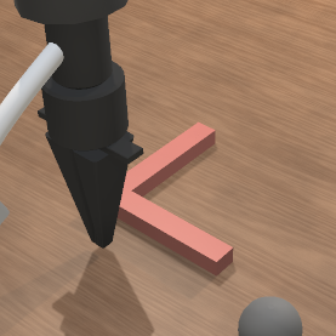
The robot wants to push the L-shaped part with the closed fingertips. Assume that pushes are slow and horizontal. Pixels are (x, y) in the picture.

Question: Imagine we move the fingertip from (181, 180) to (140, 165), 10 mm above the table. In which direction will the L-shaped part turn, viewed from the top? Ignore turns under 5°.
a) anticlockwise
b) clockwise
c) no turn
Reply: a

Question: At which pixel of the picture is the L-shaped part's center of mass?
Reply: (164, 194)

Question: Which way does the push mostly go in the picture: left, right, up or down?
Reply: left
